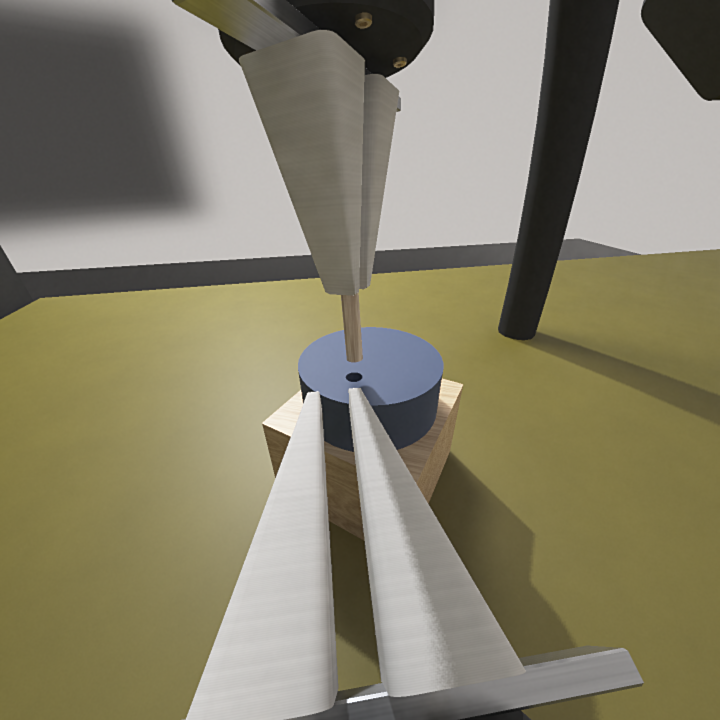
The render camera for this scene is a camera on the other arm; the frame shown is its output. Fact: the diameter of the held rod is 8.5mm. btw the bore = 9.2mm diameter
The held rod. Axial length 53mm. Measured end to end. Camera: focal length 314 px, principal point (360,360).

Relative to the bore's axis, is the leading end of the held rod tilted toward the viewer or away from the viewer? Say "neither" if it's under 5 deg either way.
Toward
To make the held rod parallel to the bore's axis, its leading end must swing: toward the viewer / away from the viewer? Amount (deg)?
7 deg away
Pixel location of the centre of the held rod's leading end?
(354,358)
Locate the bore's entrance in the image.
(354,377)
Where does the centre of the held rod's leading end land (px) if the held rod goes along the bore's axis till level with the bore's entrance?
(355,377)
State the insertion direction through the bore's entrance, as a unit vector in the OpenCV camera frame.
[0.01, 0.85, 0.53]
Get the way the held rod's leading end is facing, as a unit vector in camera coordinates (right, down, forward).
[0.06, 0.90, 0.43]
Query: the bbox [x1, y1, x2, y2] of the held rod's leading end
[346, 355, 362, 362]
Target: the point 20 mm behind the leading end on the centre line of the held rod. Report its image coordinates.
(351,322)
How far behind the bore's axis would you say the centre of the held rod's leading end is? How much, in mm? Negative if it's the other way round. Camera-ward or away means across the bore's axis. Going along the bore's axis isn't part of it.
-0.1
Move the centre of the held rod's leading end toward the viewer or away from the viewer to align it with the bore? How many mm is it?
0.1 mm away
